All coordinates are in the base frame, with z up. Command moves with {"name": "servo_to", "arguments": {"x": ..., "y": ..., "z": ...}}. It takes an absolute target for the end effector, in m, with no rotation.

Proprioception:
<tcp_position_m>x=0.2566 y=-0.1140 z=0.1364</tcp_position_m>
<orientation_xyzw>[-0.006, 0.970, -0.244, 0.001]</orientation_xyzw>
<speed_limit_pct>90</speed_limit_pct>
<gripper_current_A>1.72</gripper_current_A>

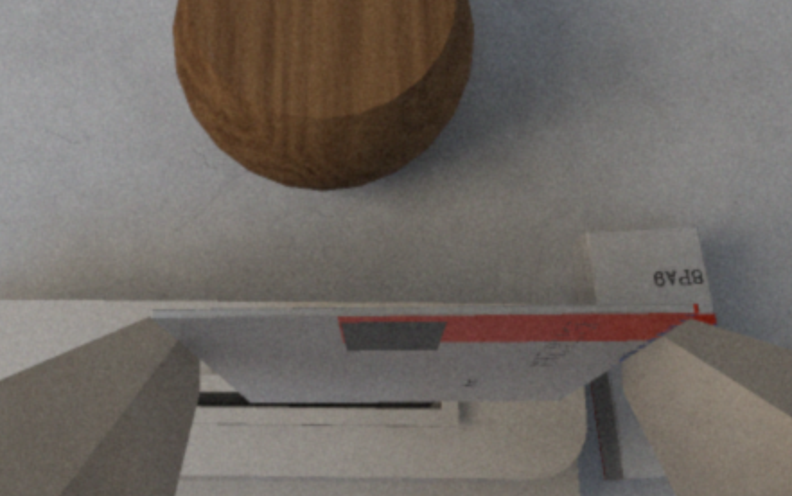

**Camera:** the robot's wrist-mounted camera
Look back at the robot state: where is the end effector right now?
x=0.2566 y=-0.1140 z=0.1364
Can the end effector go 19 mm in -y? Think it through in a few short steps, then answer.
Now at x=0.2566 y=-0.1140 z=0.1364
Move by x=0.0000 y=-0.0190 z=0.0000
x: 0.2566 + 0.0000 = 0.2566
y: -0.1140 - 0.0190 = -0.1330
z: 0.1364 + 0.0000 = 0.1364
Answer: {"name": "servo_to", "arguments": {"x": 0.2566, "y": -0.1330, "z": 0.1364}}
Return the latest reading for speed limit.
90%
